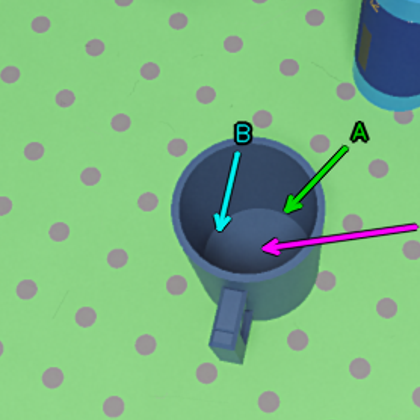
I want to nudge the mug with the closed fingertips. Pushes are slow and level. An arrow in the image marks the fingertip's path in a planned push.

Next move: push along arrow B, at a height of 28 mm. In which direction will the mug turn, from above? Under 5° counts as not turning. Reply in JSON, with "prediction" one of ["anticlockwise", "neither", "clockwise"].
{"prediction": "anticlockwise"}
